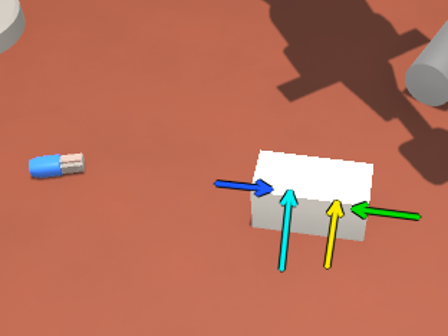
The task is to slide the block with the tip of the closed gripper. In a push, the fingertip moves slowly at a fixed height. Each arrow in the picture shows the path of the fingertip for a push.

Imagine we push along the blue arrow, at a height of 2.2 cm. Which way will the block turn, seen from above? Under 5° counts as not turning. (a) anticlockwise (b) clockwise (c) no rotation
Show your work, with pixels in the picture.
The push goes from [217, 183] to [269, 189].
In the picture, it goes mostly right.
The center of mass is at [312, 196].
The push's line passes through the center of mass.
Pushing right, through the center of mass, slides it with almost no turn.
Answer: c
